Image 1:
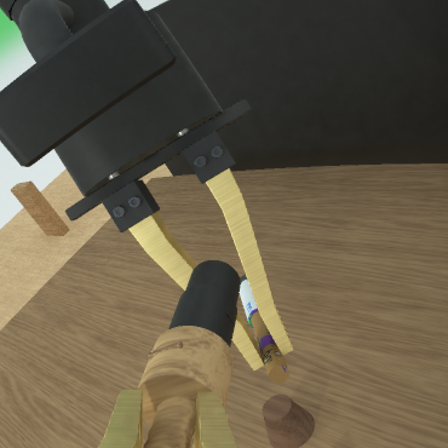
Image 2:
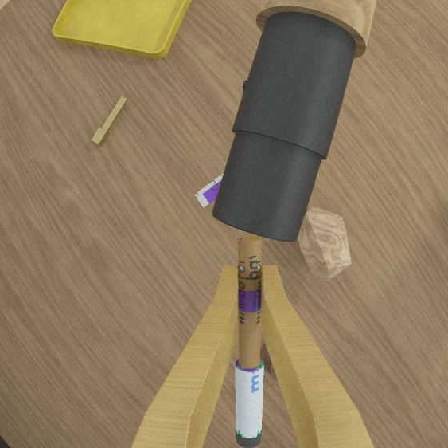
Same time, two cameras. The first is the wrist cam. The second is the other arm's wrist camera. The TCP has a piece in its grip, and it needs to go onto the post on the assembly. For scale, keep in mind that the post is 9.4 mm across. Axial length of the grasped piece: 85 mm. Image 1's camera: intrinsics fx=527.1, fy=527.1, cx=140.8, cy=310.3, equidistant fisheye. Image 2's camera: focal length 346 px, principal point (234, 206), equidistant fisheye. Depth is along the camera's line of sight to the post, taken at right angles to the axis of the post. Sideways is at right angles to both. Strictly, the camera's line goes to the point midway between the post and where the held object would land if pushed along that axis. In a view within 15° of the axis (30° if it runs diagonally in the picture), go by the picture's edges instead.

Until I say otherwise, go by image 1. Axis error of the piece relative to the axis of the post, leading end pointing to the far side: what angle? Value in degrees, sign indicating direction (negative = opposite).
-7.6

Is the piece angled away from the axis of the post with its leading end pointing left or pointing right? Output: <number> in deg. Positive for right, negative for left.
16.0

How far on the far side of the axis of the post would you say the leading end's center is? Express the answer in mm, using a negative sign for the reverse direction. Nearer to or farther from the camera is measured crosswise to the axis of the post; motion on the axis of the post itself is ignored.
-58.2

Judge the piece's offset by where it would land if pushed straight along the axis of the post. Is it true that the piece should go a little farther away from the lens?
Yes
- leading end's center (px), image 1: (215, 281)
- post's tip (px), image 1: (279, 374)
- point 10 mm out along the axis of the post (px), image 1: (283, 386)
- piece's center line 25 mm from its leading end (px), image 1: (203, 322)
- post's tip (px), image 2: (249, 238)
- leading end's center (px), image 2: (254, 226)
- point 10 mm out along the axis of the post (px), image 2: (249, 212)
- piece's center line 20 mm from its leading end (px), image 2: (282, 134)
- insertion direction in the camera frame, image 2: [0.01, 0.99, 0.17]
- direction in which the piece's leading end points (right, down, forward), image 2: [-0.29, 0.95, 0.11]
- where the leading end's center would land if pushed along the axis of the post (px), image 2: (253, 305)
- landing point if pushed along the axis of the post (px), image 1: (212, 265)
